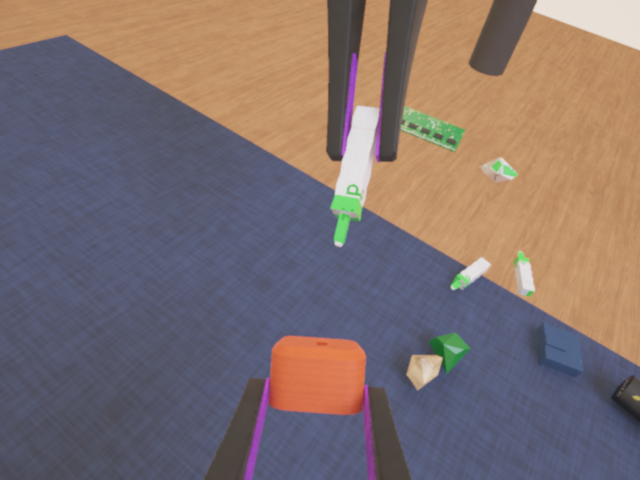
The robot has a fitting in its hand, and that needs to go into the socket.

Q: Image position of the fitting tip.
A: [338, 246]
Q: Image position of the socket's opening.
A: [322, 343]
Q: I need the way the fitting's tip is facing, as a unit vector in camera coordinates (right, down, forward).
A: [-0.24, 0.95, -0.19]
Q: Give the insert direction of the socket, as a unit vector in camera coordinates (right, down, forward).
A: [-0.07, 1.00, -0.02]
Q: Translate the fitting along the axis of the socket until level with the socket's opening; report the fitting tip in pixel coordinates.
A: [331, 342]
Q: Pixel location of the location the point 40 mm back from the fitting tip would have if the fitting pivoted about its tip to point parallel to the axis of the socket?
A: [347, 104]
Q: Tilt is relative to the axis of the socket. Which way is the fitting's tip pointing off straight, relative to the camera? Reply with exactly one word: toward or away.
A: toward
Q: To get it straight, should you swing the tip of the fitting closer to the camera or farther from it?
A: farther
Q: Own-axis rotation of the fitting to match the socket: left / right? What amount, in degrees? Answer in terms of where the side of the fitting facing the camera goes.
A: Unclear from this view: probably between 6.0° left and 26.0° right. A closer look or another angle would help.
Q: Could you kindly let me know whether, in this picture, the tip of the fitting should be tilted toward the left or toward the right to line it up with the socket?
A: The tip should be tilted toward the right.
